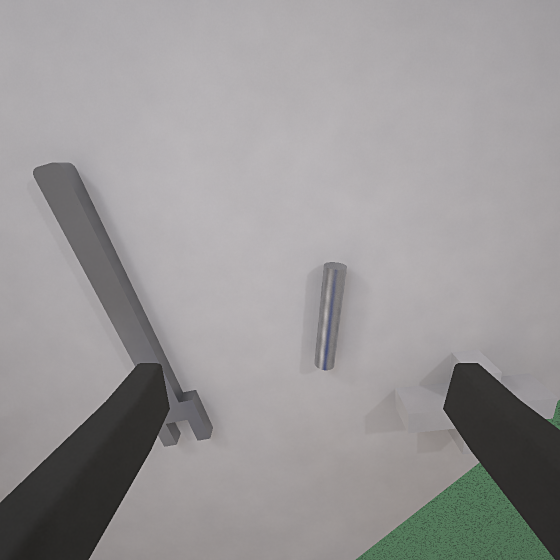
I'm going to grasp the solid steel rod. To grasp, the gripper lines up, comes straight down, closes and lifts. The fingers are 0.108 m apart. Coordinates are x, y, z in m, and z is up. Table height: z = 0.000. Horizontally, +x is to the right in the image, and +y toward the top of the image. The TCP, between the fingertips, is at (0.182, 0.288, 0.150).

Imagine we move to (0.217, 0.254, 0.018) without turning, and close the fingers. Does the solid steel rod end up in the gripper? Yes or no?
No
